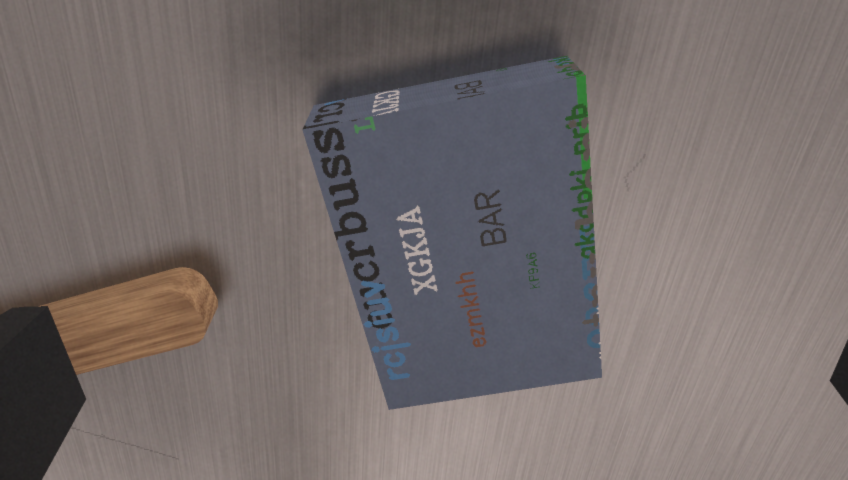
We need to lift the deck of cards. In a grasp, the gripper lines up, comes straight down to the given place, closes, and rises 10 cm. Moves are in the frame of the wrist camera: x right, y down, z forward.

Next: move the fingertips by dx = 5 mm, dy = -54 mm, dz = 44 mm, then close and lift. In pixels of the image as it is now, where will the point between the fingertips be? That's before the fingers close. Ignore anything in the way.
[473, 53]

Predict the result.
It slips out as the fingers close.

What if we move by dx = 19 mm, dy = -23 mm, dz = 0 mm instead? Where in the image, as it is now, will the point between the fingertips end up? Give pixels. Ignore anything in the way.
[601, 180]

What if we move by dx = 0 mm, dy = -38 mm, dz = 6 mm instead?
[457, 79]

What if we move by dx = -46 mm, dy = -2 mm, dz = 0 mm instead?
[121, 330]

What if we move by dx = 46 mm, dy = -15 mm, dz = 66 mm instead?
[631, 239]

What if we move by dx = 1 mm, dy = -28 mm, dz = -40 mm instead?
[501, 40]
